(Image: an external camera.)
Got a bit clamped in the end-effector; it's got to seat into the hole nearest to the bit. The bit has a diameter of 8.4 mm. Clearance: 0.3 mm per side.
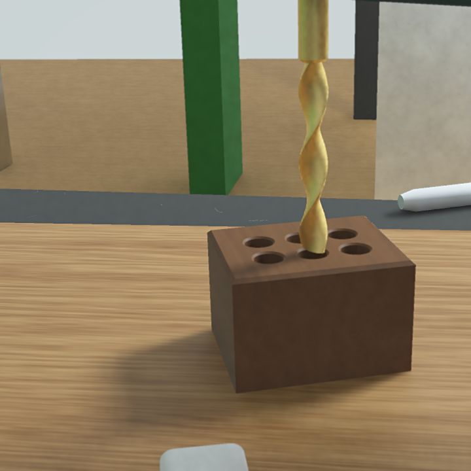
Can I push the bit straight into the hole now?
Yes. It's lined up and straight, so guide it straight in.
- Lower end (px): x=313, y=249
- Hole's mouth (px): x=312, y=253
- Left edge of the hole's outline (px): x=297, y=252
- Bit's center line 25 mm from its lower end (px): x=313, y=168
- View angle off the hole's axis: 68°
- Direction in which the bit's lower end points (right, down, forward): [0.03, 0.94, 0.35]
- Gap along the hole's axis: 1.2 mm
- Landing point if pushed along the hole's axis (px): x=313, y=253
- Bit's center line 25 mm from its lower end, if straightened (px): x=313, y=168
